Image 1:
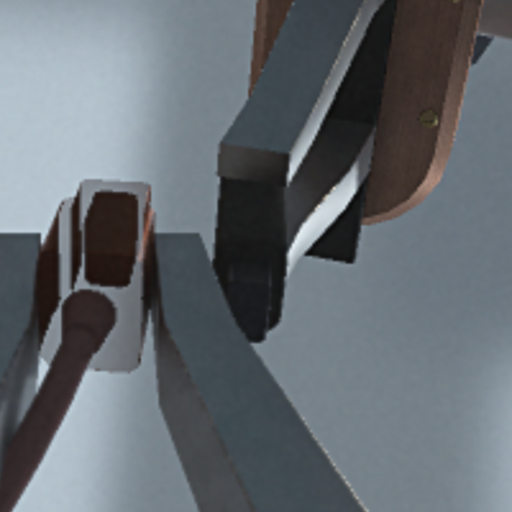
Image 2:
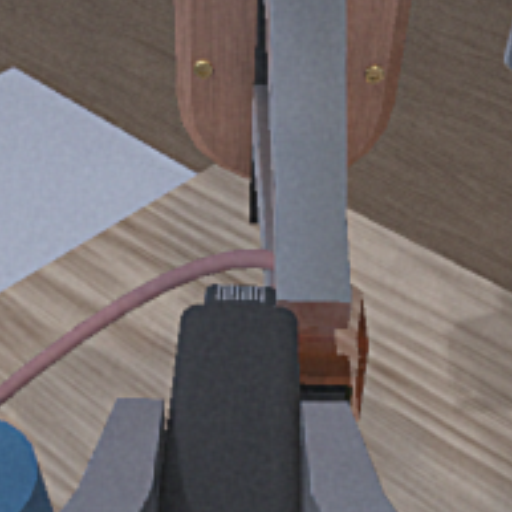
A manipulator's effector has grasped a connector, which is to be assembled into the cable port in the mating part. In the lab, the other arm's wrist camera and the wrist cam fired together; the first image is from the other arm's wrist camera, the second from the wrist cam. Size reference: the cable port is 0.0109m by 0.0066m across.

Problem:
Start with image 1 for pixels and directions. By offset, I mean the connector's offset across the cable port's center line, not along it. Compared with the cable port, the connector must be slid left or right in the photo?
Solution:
Left
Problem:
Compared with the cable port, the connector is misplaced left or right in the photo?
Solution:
Right
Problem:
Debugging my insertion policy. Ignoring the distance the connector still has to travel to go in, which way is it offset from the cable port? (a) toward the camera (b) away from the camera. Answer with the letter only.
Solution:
b
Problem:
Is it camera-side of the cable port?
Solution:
No.
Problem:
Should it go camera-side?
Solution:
Yes.
